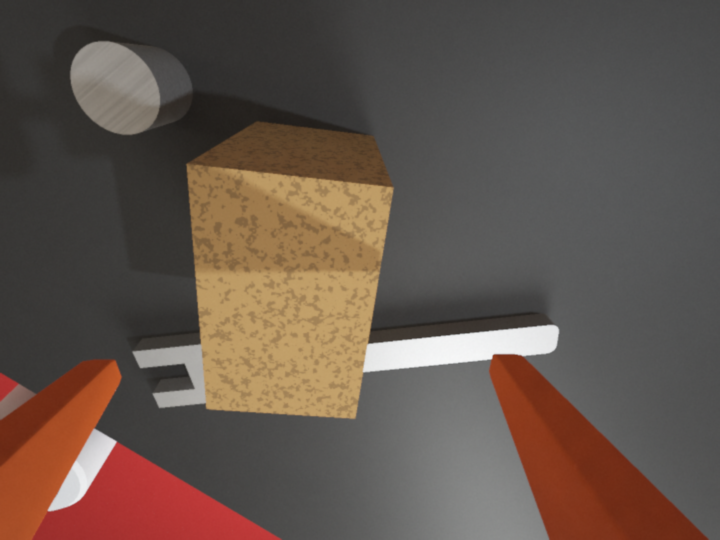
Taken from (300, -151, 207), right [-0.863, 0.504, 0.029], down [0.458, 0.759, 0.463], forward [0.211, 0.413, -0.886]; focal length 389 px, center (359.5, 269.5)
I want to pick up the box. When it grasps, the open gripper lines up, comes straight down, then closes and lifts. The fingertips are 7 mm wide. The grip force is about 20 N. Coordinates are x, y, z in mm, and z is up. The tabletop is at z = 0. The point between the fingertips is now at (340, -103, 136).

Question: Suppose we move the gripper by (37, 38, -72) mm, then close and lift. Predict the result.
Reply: It's held firmly, and lifts cleanly.

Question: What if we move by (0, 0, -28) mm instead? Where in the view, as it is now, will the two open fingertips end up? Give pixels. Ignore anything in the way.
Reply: (167, 303) and (460, 300)

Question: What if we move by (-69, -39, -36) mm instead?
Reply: (287, 33) and (652, 36)

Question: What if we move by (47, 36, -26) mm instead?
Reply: (137, 437) and (381, 432)
